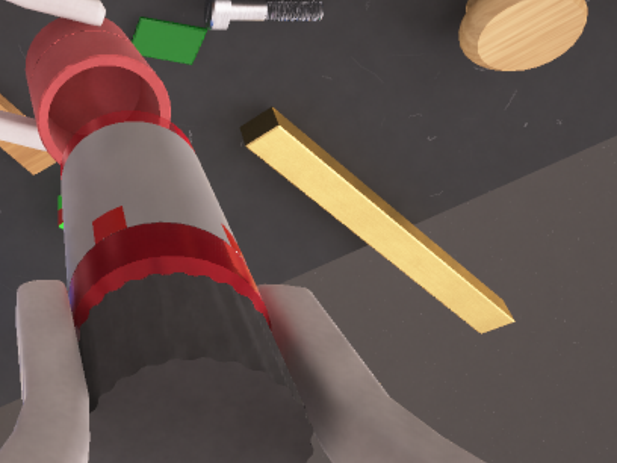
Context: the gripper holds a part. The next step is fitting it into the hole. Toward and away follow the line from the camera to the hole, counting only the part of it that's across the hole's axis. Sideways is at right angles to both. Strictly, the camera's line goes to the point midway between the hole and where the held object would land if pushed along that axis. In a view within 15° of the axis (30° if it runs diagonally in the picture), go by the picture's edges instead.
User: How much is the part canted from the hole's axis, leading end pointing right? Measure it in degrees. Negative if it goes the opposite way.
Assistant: +5.2
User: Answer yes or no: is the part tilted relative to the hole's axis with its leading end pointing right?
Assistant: yes
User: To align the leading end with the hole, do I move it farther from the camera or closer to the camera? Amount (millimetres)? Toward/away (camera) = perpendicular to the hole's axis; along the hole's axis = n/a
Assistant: farther, 4.0 mm
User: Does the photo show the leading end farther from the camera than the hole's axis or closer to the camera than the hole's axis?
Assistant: closer
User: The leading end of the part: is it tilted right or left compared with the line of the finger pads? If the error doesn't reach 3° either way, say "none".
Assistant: right
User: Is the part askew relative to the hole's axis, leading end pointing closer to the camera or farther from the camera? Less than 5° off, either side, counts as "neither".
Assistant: neither
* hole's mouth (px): (103, 118)
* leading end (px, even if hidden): (125, 165)
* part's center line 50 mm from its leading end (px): (186, 408)
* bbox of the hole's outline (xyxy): [48, 65, 160, 168]
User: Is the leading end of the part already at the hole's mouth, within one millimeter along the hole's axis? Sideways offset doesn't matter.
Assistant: no
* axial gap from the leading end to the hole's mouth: 29.4 mm
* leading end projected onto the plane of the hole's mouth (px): (96, 101)
